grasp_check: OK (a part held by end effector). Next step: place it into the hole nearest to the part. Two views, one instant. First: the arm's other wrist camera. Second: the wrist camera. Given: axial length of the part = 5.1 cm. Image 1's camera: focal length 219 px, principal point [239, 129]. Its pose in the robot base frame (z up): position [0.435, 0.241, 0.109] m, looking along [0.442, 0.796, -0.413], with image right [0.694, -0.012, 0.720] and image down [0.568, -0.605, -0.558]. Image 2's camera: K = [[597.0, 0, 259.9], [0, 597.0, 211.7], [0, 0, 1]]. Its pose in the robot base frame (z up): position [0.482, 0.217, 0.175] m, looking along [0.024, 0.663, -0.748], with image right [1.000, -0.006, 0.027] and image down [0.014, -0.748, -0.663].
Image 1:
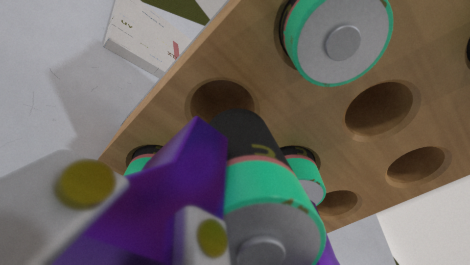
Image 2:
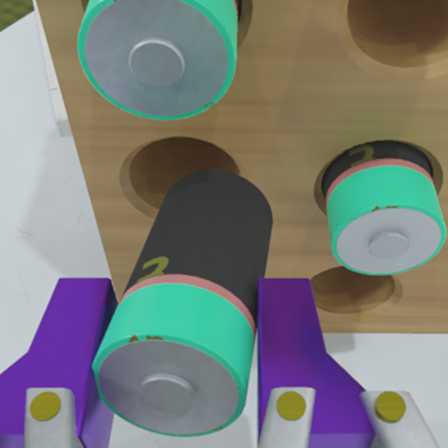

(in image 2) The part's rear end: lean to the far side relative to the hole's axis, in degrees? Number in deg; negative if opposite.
-13

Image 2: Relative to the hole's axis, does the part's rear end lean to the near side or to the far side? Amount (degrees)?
13° to the near side

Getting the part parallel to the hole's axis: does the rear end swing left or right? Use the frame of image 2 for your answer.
Right

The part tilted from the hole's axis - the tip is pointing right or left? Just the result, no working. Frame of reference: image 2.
Right
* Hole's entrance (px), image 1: [222, 112]
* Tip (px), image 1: [236, 139]
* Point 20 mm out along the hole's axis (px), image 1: [219, 144]
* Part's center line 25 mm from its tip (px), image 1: [244, 175]
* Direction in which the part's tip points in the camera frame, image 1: [-0.10, -0.39, 0.92]
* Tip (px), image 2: [217, 216]
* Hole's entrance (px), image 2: [184, 184]
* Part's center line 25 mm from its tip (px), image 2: [197, 288]
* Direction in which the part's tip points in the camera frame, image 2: [0.10, -0.57, 0.82]
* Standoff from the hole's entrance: 10.3 mm
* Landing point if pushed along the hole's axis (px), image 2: [219, 184]
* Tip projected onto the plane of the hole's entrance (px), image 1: [236, 124]

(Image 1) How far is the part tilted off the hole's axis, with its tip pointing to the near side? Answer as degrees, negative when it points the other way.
-15

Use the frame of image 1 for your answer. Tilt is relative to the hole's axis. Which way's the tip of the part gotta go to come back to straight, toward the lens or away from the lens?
Toward

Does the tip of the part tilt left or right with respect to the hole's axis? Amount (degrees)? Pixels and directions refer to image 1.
4° left

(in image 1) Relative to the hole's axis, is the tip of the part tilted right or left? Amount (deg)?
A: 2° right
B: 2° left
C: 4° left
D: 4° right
C
